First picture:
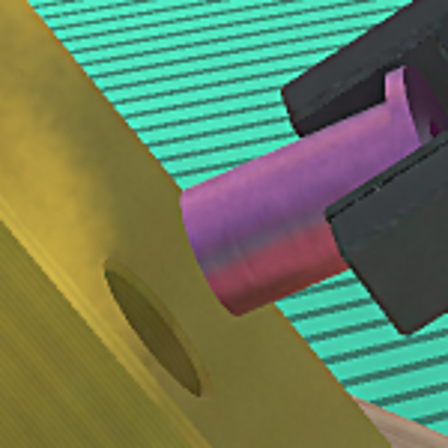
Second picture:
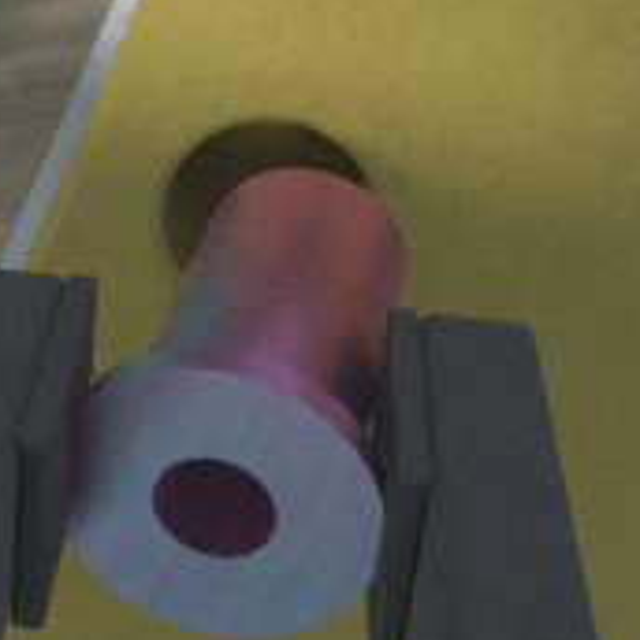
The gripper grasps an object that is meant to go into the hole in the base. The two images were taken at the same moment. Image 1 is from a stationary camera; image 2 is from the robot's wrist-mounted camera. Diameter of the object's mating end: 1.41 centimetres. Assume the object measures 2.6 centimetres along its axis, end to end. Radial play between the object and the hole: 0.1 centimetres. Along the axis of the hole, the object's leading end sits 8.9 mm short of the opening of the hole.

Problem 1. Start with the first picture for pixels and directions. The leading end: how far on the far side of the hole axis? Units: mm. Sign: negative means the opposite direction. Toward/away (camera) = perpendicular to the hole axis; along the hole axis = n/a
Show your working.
The first picture: leading end at (213, 252), hole at (158, 329)
The second picture: leading end at (306, 256), hole at (269, 225)
Let g be the gap along the axis, d the offset away from the first picture's camera, and s the offset downward in the first picture
s ≈ -2.9 mm
In the first picture it looks 9.1 mm out along the axis: 0.97 g + 0.23 d = 9.1
In the second picture it looks 2.8 mm across the axis (right is positive): 0.87 d - 0.49 s = 2.8
Solving: g = 9.0 mm, d = 1.6 mm
=> 1.6

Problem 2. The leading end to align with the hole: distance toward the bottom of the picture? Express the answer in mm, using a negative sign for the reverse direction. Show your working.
Leading end at (213, 252), hole at (158, 329)
Gap along the axis ≈ 8.9 mm
Pushed straight in, it lands at (144, 304)
Its miss has a component of 28.2 px toward the top of the picture
Scale that way ≈ 9.81 px/mm
Offset = 28.2 / 9.81 = 2.9 mm
=> 2.9

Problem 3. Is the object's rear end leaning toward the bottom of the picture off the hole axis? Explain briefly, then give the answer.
Leading end at (213, 252)
10 mm back along its center line: (301, 214)
If it were straight, that would be at (290, 193)
The difference has a component of 23.1 px toward the bottom of the picture
At about 9.94 px/mm, that's 23.1 / 9.94 = 2.3 mm
Its rear end leans asin(2.3 / 10) = 13° that way, so its leading end points toward the top of the picture
=> yes
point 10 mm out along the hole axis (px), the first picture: (235, 271)
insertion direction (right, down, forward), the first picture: [-0.77, 0.57, 0.28]
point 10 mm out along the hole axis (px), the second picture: (263, 281)
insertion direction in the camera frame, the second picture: [0.03, -0.31, 0.95]
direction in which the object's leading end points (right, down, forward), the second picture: [0.20, -0.45, 0.87]
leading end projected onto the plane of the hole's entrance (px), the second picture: (309, 208)

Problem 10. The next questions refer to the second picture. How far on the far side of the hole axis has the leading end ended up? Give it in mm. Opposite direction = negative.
-1.6
